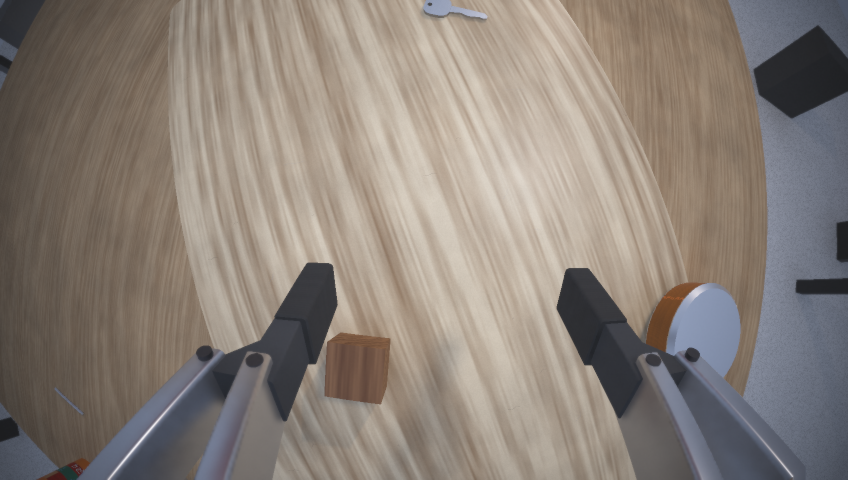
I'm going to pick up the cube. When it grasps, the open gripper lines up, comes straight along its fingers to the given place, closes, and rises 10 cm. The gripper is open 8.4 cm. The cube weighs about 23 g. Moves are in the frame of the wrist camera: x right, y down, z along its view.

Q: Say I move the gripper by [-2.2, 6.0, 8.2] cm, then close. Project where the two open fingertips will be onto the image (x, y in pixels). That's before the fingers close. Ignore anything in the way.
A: [338, 361] and [471, 366]

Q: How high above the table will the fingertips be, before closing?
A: 1.3 cm

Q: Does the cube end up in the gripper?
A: No.

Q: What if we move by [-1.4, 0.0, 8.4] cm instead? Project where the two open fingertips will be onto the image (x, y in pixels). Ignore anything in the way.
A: [348, 267] and [486, 270]
